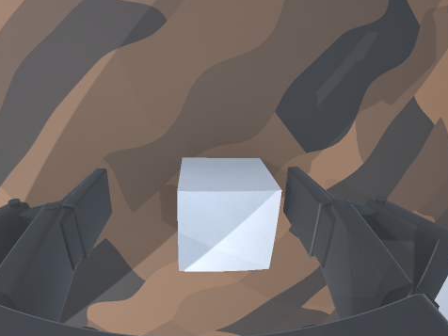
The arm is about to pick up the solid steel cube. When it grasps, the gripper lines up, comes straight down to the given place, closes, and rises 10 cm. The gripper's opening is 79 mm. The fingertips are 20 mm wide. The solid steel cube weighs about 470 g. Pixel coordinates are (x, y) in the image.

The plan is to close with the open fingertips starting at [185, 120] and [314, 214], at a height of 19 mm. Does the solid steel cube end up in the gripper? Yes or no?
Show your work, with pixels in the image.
Way in: clear.
The fingers overlap it by 21 mm from their tips.
They meet a corner or a slope.
That's too steep for friction to hold.
Answer: No
